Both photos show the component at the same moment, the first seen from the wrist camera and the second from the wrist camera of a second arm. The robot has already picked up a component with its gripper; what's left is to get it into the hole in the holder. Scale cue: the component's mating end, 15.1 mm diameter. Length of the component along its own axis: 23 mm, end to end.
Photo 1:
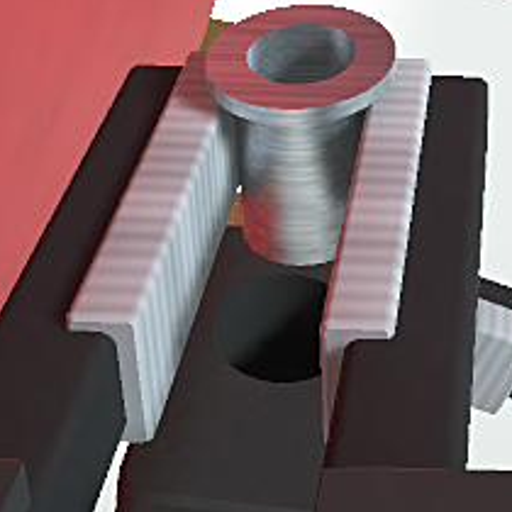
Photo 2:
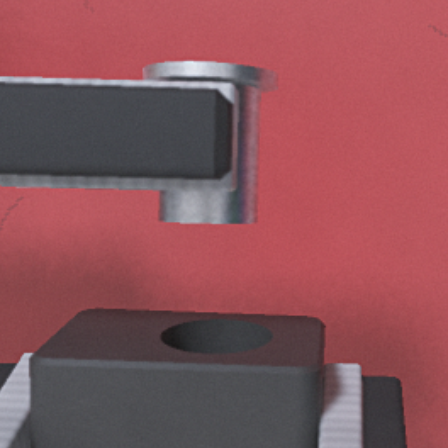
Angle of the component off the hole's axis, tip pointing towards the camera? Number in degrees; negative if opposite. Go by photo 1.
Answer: -0.4
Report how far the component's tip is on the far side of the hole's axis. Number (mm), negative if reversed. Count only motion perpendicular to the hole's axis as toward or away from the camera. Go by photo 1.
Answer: -1.6
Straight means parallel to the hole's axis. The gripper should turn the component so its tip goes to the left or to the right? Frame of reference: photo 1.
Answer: So the tip goes to the left.
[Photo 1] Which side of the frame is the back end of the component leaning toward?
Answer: Left
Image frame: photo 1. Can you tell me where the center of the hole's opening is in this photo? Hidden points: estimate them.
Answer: [284, 325]
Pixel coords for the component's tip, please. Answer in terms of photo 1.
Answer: [308, 218]
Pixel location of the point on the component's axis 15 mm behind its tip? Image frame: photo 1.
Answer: [304, 113]
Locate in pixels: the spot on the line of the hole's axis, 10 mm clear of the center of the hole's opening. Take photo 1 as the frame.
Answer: [294, 263]
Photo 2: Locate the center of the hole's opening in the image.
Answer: [217, 335]
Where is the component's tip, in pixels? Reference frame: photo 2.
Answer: [208, 221]
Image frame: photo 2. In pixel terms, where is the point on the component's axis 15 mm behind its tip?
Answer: [210, 124]
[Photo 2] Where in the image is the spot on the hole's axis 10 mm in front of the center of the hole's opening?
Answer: [218, 273]
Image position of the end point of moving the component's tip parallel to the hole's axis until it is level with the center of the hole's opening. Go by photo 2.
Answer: [206, 337]
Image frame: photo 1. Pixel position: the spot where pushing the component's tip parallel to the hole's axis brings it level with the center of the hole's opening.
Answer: [290, 336]
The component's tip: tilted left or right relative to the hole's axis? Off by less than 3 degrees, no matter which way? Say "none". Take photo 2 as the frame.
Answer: none
